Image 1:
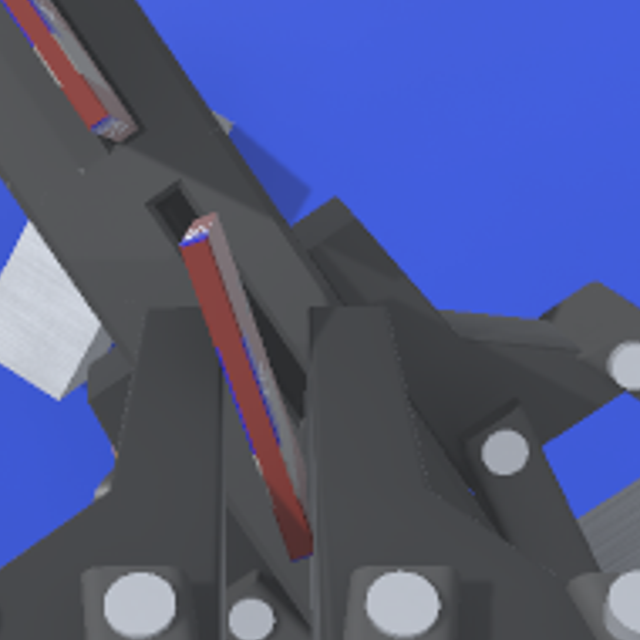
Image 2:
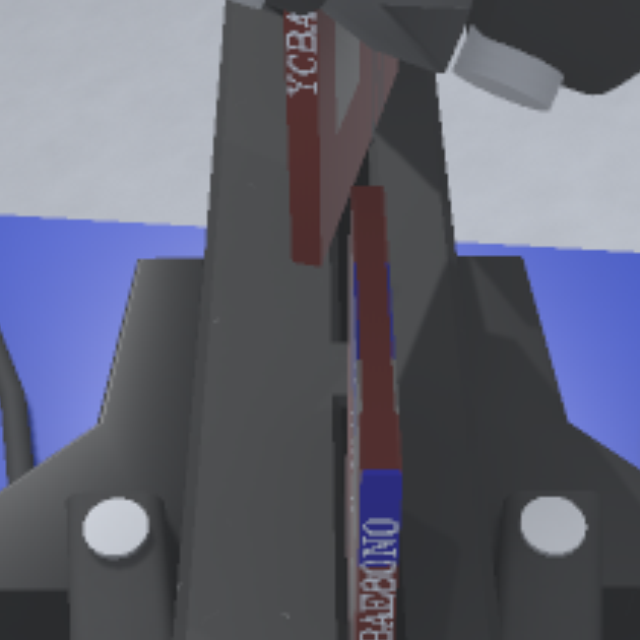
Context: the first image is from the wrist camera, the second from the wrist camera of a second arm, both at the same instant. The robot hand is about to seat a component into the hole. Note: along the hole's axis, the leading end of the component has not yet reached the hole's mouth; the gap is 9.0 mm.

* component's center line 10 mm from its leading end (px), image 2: (349, 48)
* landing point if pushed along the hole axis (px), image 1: (251, 334)
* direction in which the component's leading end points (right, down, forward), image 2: [0.02, 0.71, 0.71]

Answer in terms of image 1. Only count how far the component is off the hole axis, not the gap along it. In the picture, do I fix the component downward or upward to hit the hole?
Fix it upward in the picture.
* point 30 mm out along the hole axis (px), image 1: (230, 328)

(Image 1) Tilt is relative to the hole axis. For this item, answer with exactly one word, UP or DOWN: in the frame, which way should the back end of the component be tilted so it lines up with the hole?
UP

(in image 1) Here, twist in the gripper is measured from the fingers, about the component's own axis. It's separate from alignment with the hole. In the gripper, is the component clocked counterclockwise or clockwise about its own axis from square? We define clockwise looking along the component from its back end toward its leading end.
counterclockwise
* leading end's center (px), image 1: (249, 342)

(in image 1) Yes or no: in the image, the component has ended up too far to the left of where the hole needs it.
No

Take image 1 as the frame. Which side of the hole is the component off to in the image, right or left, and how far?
Right, 1 mm
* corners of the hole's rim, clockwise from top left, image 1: (153, 205), (178, 188), (326, 403), (301, 420)
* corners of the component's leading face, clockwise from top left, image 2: (372, 68), (397, 72), (321, 269), (291, 264)
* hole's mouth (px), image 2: (355, 231)
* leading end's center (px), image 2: (348, 161)
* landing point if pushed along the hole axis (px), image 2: (347, 255)
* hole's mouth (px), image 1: (240, 305)

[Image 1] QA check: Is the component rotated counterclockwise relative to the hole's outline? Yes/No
No

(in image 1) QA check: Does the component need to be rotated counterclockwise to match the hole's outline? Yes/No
Yes

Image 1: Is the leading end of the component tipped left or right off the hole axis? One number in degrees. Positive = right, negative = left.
-1
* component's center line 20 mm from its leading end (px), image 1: (249, 376)

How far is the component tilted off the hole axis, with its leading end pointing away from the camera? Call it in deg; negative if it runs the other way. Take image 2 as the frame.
3

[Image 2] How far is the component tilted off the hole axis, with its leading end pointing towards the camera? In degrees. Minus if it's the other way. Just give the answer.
-3
